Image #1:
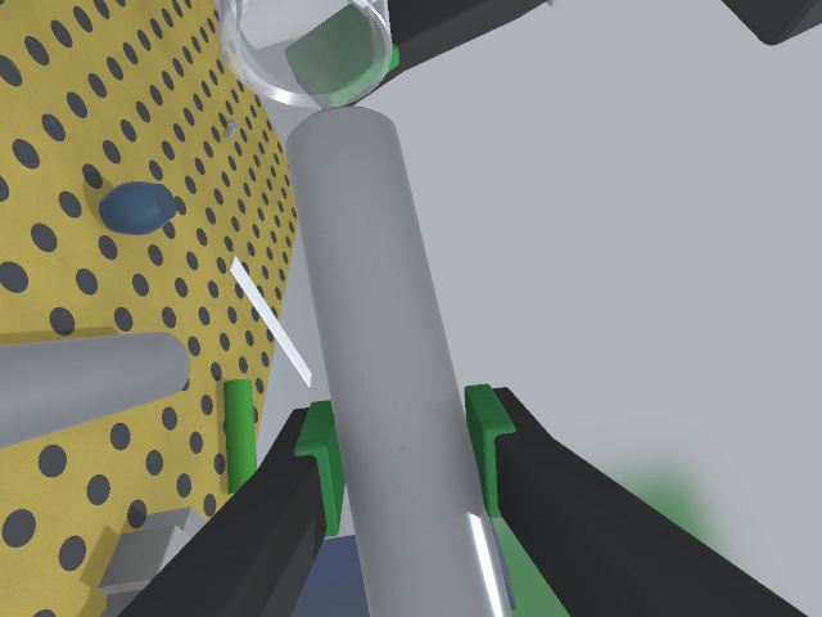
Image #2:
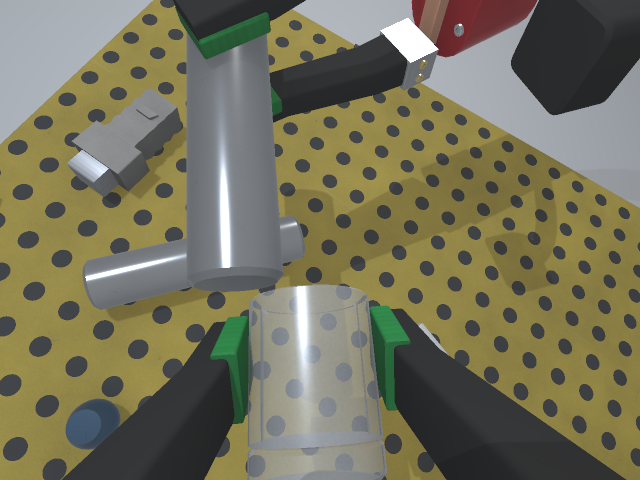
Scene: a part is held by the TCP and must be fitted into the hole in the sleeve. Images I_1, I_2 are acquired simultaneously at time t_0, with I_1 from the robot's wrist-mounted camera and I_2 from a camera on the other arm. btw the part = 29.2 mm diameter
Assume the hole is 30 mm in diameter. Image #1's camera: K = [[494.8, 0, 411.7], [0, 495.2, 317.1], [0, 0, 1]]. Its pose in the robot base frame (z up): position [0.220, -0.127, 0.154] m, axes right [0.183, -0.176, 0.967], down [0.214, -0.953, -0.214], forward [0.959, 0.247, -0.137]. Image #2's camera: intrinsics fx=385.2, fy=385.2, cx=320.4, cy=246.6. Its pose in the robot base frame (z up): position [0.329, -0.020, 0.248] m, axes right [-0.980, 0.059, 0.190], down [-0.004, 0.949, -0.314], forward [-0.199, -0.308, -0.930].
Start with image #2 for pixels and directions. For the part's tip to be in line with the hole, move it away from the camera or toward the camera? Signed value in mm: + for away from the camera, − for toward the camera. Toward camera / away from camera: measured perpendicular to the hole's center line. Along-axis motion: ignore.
1
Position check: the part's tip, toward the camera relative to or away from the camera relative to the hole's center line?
Toward
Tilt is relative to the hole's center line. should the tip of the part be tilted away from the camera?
no
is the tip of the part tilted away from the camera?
yes
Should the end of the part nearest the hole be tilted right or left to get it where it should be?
left
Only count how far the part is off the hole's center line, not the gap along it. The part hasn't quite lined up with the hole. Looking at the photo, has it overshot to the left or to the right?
It has overshot to the left.
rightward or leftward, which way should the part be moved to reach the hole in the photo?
rightward
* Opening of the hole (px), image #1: [308, 55]
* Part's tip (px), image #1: [341, 137]
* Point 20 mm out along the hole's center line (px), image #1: [313, 135]
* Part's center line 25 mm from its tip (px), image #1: [359, 225]
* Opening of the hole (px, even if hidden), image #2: [309, 301]
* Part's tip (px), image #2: [236, 284]
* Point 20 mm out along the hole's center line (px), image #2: [306, 242]
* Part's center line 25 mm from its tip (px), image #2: [233, 208]
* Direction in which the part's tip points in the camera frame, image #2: [0.09, 0.96, -0.27]
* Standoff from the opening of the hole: 6 mm
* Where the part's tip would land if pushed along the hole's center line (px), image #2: [236, 302]
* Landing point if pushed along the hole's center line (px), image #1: [339, 118]
